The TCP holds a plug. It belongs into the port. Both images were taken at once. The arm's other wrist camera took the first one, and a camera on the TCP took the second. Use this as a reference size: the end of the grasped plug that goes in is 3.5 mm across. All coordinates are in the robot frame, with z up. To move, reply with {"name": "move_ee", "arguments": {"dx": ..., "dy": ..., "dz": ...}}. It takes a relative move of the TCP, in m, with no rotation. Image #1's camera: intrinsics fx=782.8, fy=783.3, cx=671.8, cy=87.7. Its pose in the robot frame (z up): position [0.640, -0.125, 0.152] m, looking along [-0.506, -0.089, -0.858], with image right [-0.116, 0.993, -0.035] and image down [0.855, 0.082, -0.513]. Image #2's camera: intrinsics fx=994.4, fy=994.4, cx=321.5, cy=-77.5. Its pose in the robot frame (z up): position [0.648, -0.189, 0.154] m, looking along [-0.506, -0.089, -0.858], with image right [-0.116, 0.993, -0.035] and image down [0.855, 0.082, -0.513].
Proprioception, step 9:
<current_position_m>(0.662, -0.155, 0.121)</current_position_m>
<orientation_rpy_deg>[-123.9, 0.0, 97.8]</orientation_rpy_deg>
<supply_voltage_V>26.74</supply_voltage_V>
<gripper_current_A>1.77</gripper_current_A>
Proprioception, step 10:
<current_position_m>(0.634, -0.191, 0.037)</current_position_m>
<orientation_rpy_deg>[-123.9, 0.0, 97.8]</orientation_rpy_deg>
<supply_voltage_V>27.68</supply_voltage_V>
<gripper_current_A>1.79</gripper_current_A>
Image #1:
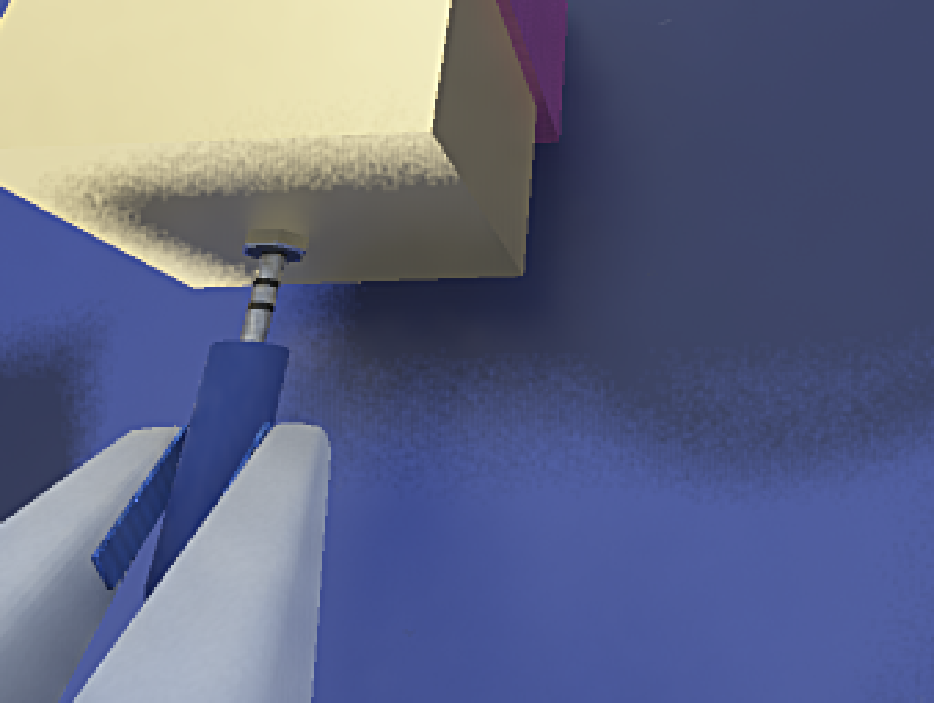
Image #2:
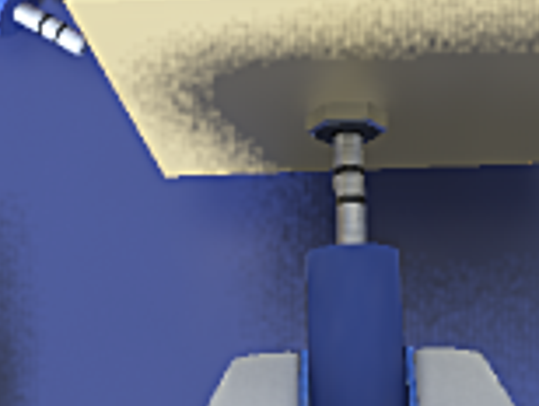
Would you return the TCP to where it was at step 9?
{"name": "move_ee", "arguments": {"dx": 0.028, "dy": 0.036, "dz": 0.084}}
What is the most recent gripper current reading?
1.79 A
